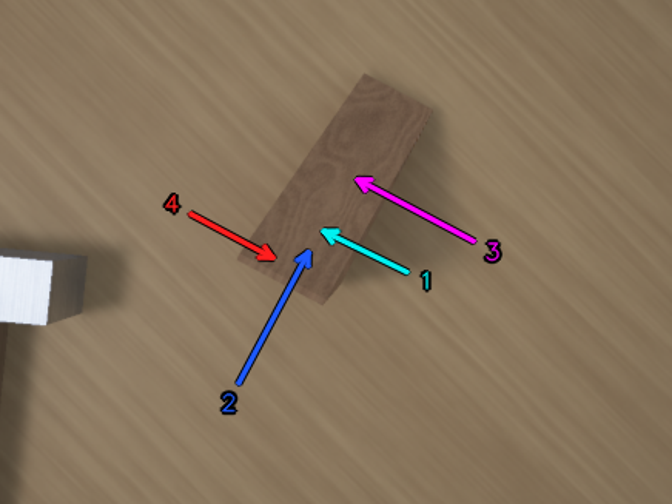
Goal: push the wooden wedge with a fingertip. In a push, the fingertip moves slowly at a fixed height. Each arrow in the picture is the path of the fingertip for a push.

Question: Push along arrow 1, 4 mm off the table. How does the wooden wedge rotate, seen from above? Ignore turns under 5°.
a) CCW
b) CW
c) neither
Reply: b

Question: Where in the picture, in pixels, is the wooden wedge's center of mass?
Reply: (333, 204)

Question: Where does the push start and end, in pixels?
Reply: From (407, 272) to (324, 231)
